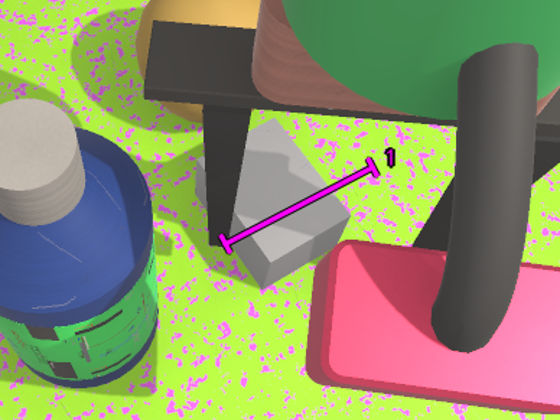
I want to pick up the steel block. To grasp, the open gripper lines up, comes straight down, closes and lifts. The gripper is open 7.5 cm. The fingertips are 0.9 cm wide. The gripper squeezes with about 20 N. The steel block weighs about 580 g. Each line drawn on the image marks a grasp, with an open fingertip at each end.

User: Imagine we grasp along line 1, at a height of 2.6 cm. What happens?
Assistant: It's held firmly, and lifts cleanly.
